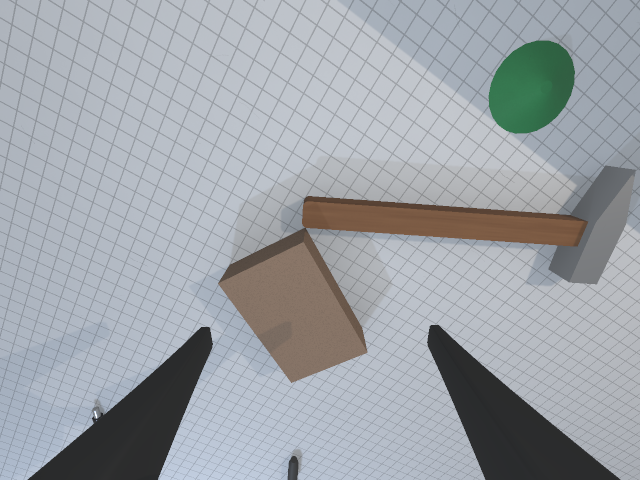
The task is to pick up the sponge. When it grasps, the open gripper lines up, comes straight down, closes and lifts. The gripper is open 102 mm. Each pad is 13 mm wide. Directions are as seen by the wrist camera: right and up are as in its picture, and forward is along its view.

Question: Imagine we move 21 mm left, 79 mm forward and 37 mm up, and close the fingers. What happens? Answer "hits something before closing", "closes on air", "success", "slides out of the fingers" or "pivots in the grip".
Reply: slides out of the fingers

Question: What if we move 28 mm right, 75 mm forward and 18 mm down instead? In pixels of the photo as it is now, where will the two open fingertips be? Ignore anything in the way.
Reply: (289, 326) and (428, 324)

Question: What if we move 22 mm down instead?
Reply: (211, 382) and (428, 380)

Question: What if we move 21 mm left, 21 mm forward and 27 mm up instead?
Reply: (187, 273) and (375, 271)

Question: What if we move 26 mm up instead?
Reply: (211, 280) and (428, 278)
